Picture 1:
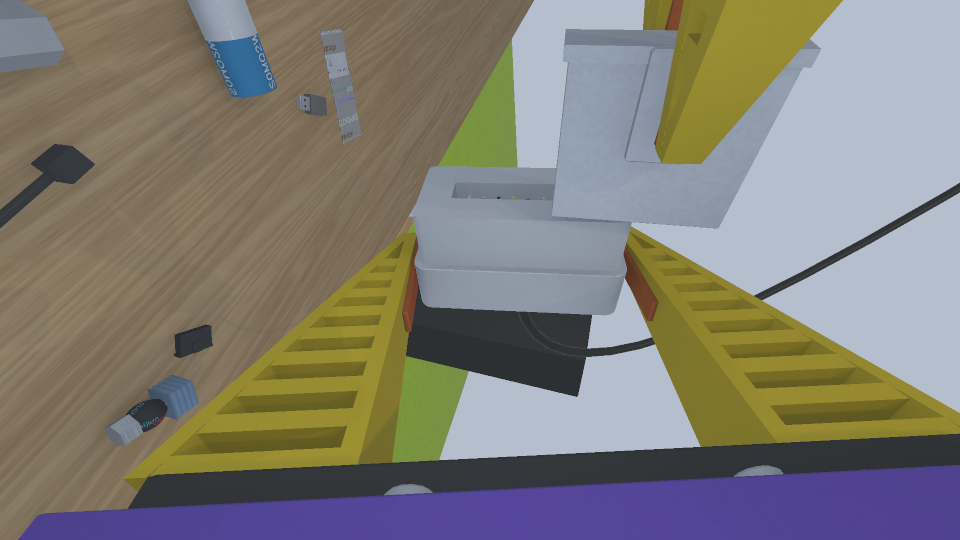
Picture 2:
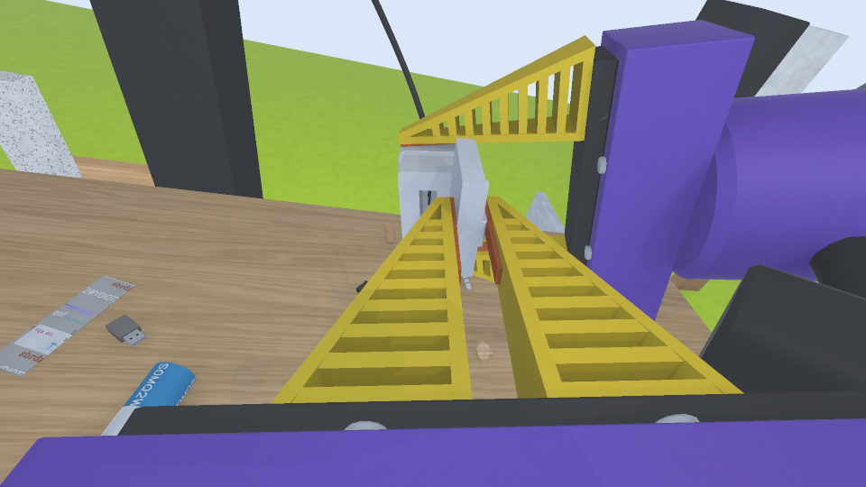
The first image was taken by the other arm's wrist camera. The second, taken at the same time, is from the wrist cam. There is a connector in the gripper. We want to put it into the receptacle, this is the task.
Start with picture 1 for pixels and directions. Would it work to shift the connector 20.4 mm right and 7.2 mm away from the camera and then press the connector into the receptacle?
No. That move goes the wrong way. Swing the connector's back end 4 deg away from the camera, pivoting on its leading end. Twist it 4 deg counterclockwise, as seen from its back end. Move the connector 20.4 mm left and 7.2 mm away from the camera. Then slide it straight in.

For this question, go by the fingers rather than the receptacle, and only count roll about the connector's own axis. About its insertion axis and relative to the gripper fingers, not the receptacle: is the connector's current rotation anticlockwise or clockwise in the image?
clockwise

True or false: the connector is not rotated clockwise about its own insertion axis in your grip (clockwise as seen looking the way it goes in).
False
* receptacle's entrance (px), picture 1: (520, 191)
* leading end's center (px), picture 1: (631, 213)
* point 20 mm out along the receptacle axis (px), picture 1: (524, 88)
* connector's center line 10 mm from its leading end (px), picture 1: (646, 162)
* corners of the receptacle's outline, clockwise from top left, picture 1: (455, 182), (588, 185), (592, 201), (451, 198)
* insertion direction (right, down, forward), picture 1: [0.03, 0.74, 0.68]
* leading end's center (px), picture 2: (460, 180)
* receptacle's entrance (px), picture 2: (428, 224)
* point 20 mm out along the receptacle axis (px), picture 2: (424, 263)
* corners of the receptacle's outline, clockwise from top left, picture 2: (419, 190), (437, 190), (437, 255), (421, 254)
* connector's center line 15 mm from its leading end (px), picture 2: (463, 206)
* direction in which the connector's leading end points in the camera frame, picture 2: [-0.02, -0.61, 0.79]
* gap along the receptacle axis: 2.6 mm
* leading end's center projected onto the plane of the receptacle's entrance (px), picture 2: (460, 176)
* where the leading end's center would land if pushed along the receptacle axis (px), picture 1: (627, 224)
